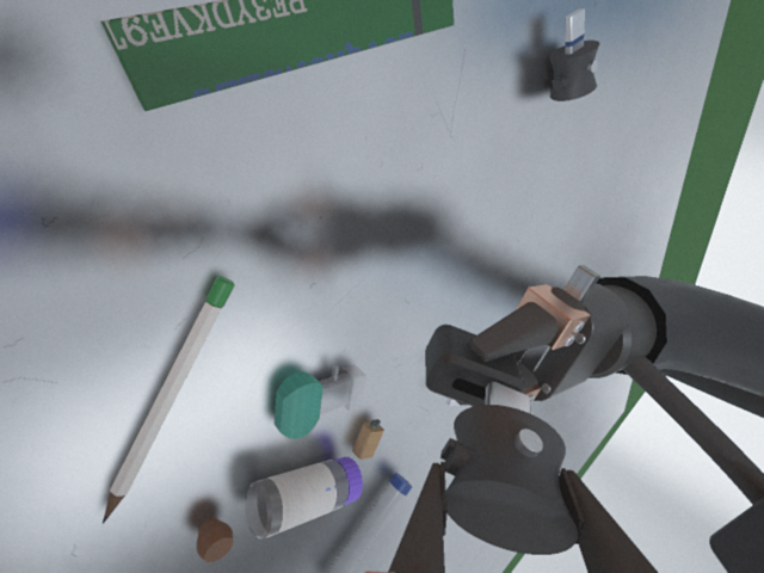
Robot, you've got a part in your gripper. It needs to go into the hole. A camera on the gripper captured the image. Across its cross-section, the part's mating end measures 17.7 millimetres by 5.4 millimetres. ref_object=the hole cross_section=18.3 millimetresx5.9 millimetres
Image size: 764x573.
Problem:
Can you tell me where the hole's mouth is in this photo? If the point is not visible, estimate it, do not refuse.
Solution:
(473, 389)
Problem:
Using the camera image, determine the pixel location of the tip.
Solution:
(508, 392)
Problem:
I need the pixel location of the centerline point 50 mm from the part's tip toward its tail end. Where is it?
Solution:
(508, 513)
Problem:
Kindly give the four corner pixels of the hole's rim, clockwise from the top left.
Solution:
(456, 376), (497, 391), (490, 402), (450, 387)
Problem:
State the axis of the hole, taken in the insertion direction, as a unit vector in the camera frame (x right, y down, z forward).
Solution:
[0.07, -0.43, 0.90]
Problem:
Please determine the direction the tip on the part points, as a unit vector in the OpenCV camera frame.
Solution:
[0.24, -0.48, 0.84]
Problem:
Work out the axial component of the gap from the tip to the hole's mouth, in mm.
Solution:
2 mm
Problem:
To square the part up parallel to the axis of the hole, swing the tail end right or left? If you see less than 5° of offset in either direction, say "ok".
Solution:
Right
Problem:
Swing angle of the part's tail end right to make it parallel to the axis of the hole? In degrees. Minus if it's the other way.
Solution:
11
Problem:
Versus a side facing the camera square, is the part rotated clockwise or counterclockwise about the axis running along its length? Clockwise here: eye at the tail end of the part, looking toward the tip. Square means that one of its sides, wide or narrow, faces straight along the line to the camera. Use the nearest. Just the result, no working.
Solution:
Clockwise
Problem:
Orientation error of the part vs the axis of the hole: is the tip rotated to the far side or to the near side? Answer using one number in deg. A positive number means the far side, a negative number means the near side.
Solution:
-1
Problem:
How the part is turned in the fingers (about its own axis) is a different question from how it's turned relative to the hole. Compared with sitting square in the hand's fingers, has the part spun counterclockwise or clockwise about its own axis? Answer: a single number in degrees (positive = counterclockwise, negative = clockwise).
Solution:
-19
